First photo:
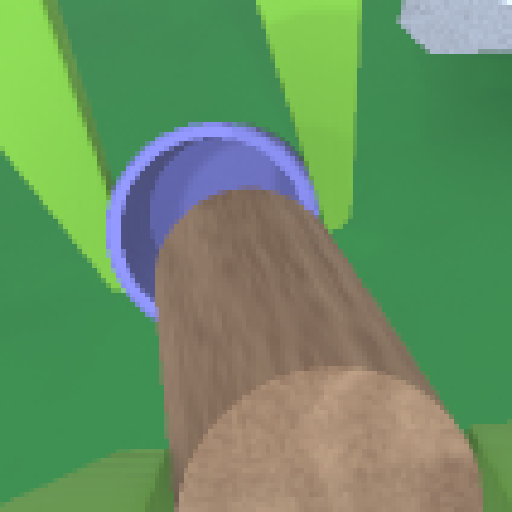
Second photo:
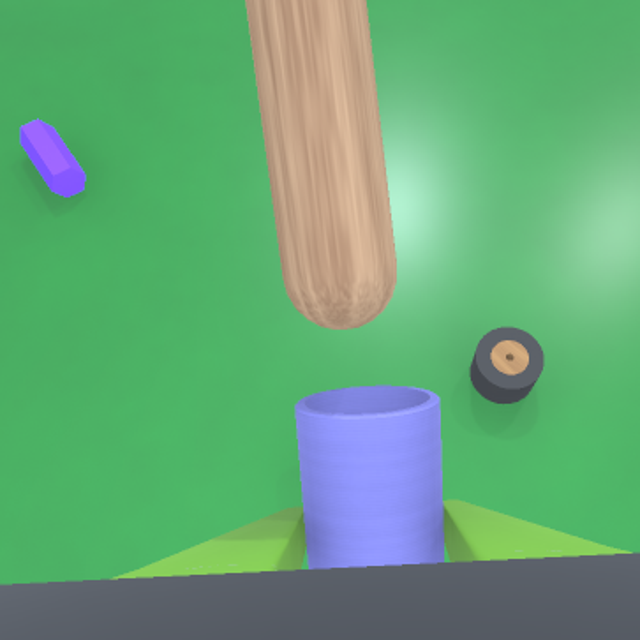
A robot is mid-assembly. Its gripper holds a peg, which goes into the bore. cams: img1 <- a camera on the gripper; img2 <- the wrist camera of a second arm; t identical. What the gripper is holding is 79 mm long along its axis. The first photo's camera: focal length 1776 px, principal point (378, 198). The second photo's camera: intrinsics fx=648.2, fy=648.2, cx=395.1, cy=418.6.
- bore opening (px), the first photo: (213, 230)
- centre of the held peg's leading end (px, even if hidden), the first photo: (242, 264)
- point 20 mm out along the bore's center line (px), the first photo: (201, 242)
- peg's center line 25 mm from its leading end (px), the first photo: (261, 318)
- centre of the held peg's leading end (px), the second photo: (347, 328)
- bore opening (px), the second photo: (367, 399)
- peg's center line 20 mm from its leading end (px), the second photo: (331, 203)
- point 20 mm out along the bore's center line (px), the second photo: (360, 272)
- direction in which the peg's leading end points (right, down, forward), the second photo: [0.12, 0.99, 0.11]
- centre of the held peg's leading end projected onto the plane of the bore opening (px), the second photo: (351, 395)
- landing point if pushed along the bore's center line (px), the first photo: (246, 257)

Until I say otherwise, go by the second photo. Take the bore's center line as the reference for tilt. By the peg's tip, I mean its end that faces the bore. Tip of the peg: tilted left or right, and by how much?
Right by 4°

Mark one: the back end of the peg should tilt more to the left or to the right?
right

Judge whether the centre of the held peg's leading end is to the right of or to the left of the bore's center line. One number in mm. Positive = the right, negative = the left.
-2.6

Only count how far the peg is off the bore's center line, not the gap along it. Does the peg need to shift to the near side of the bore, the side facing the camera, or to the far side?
near

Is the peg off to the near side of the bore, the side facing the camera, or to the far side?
far

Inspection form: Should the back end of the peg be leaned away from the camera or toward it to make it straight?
The back end should be leaned 8° toward the camera.

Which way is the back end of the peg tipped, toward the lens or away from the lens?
Away from the lens
